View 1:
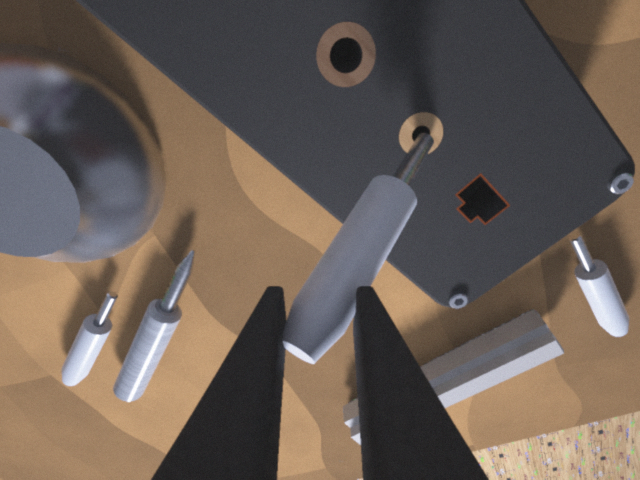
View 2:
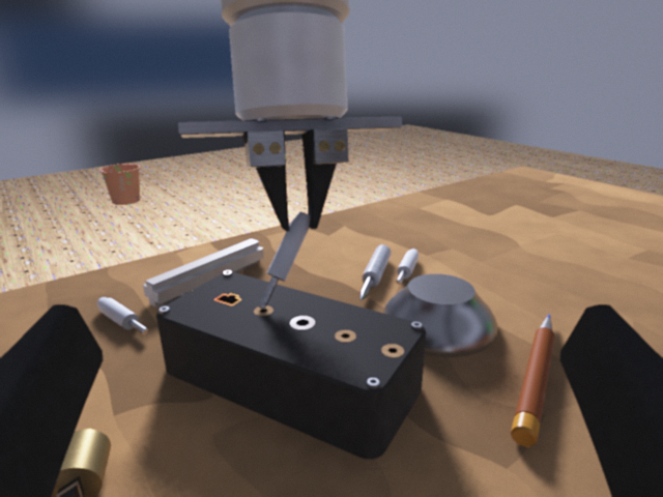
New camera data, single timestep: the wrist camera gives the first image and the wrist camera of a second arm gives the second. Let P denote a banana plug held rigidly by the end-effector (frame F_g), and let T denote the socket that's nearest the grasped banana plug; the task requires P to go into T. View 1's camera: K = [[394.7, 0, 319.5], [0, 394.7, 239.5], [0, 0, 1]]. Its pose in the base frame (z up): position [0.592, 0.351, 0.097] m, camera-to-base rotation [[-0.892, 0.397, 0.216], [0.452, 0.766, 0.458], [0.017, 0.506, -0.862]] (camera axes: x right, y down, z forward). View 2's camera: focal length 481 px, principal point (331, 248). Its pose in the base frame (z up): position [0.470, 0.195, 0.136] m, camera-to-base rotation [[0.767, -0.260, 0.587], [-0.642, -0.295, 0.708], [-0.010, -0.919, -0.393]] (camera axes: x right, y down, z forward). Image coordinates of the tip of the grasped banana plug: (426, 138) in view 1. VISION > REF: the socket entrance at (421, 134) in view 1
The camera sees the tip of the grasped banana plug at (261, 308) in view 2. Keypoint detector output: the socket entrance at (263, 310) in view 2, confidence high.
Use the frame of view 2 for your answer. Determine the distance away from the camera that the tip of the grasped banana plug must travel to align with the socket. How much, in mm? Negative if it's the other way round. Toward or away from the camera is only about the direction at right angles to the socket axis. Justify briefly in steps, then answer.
View 2: tip at (261, 308), socket at (263, 310)
View 1: tip at (426, 138), socket at (421, 134)
Let g be the gap along the axis, d the offset away from view 2's camera, and s the offset to the right in view 2
s ≈ -1.1 mm
In view 2 it looks 1.2 mm out along the axis: 0.87 g + 0.5 d = 1.2
In view 1 it looks 0.4 mm across the axis (right is positive): -0.74 d - 0.67 s = 0.4
Solving: g = 1.1 mm, d = 0.5 mm
So: -0.5
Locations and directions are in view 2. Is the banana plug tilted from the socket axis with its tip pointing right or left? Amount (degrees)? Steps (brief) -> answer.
Tip at (261, 308)
50 mm back along its center line: (300, 223)
If it were straight, that would be at (254, 217)
The difference has a component of 48.3 px right
At about 1.97 px/mm, that's 48.3 / 1.97 = 24.5 mm
Its rear end leans asin(24.5 / 50) = 29° that way, so its tip points left
So: left, 29°
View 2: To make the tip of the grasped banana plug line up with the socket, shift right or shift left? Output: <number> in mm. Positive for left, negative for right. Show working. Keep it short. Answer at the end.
Tip at (261, 308), socket at (263, 310)
Gap along the axis ≈ 1.0 mm
Pushed straight in, it lands at (261, 310)
Its miss has a component of 2.2 px left
Scale that way ≈ 1.95 px/mm
Offset = 2.2 / 1.95 = 1.1 mm
So: -1.1
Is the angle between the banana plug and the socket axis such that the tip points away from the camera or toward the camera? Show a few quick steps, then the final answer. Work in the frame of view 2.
If it were straight, the banana plug would be seen about 60° from end-on
It's seen about 92° from end-on
Its rear end leans 92 - 60 = 32° away from the camera, so its tip points toward the camera
So: toward
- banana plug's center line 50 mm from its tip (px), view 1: (314, 323)
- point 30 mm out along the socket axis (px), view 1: (464, 185)
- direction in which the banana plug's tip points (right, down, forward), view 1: [0.50, -0.75, 0.43]
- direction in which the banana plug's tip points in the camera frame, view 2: [-0.40, 0.90, -0.20]
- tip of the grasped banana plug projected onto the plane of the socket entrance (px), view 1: (425, 137)
